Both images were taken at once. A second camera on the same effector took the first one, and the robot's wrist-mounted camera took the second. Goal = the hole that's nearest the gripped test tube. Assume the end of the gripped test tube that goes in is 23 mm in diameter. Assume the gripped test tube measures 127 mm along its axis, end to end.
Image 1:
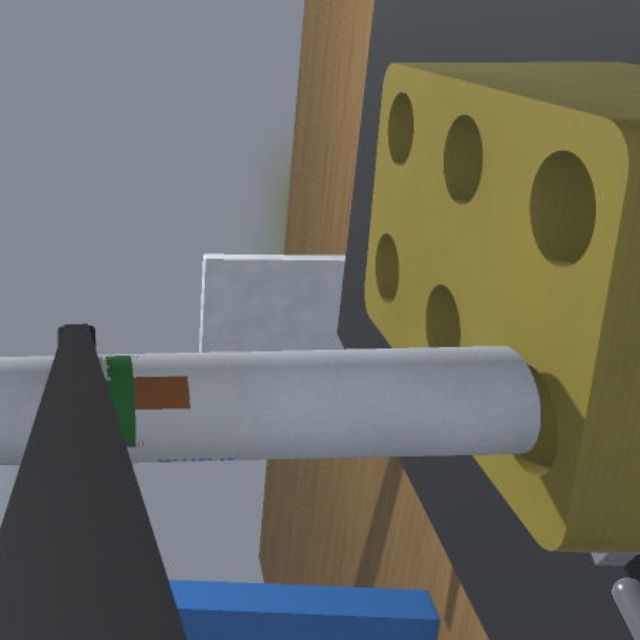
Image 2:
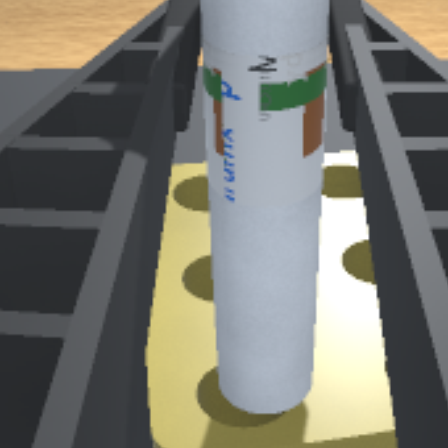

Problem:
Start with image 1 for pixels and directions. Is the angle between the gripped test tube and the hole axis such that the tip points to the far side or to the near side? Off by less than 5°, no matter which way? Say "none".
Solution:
none
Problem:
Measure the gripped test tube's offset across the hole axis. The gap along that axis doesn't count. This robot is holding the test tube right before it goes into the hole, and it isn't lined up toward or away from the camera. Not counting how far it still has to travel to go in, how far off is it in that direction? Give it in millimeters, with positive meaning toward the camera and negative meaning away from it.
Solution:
+3.0 mm
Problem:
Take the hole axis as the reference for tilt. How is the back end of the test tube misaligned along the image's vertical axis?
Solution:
Tilted down
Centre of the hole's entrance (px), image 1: [527, 418]
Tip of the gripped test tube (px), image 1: [513, 398]
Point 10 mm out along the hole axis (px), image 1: [481, 417]
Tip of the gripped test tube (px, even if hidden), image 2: [265, 381]
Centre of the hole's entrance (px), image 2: [244, 392]
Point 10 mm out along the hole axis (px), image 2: [244, 364]
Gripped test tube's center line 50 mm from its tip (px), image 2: [265, 224]
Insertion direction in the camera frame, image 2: [0.00, 0.94, 0.34]
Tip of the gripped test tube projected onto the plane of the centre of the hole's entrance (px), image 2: [265, 391]
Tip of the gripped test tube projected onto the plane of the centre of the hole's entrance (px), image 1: [532, 399]
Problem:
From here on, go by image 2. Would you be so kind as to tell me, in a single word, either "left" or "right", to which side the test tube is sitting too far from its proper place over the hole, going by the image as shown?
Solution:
right
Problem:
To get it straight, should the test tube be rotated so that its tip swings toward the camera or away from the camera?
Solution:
Toward the camera
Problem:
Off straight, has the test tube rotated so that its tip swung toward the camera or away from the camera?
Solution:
Away from the camera
